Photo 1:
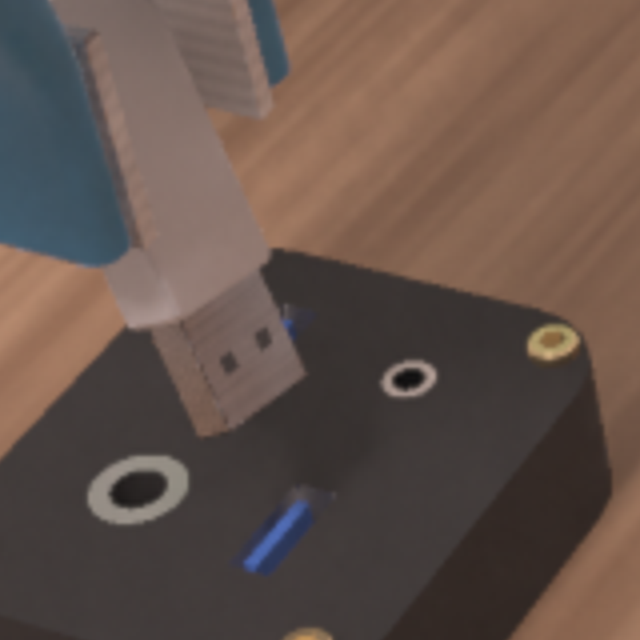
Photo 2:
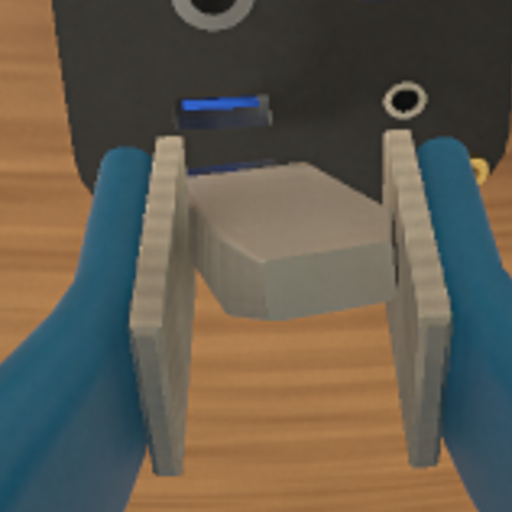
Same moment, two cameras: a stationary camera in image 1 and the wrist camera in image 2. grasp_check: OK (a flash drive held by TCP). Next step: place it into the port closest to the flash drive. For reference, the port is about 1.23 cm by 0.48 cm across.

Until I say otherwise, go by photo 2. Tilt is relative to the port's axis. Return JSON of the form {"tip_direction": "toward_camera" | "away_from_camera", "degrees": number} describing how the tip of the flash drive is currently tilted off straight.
{"tip_direction": "away_from_camera", "degrees": 26}
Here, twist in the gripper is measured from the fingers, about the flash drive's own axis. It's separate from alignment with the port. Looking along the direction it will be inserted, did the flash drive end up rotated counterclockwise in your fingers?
Yes
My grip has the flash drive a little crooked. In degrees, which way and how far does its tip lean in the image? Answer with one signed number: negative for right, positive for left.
10°
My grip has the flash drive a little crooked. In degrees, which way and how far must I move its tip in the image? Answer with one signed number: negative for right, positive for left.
-10°
